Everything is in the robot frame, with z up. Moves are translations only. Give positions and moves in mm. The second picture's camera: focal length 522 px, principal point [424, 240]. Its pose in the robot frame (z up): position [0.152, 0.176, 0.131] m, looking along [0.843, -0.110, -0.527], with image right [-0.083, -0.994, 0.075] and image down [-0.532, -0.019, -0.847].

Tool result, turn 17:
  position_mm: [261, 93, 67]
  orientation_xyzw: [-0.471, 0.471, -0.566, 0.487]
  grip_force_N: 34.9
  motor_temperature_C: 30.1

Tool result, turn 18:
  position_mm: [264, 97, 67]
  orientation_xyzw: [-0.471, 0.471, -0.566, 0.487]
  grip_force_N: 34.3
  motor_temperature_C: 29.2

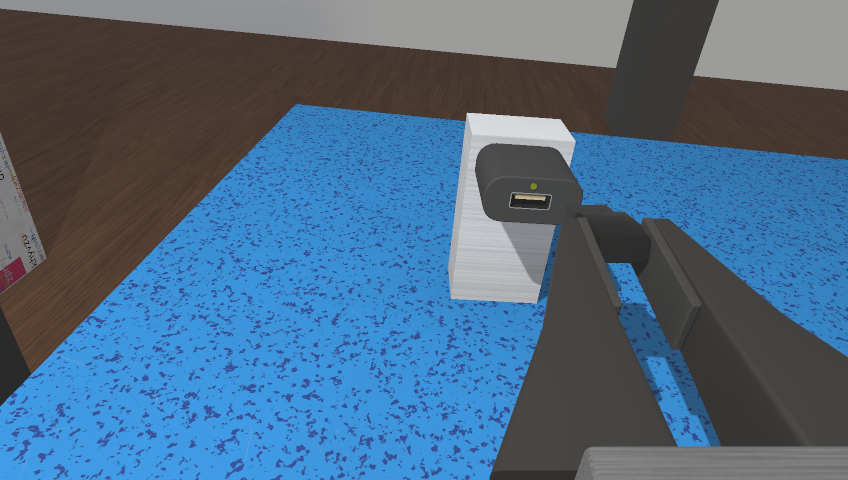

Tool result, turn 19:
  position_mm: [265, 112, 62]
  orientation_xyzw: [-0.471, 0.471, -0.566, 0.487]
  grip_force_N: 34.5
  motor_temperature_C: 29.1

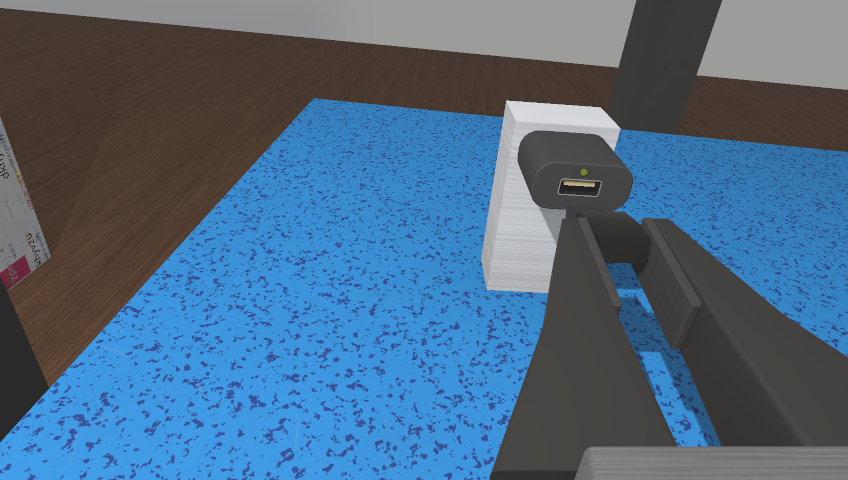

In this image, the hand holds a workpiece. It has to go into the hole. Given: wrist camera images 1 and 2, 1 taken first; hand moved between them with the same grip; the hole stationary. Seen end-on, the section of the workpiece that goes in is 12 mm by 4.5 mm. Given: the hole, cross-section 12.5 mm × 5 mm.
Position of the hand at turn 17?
[261, 93, 67]

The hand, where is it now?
[265, 112, 62]

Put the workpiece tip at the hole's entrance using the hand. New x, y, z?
[275, 111, 65]
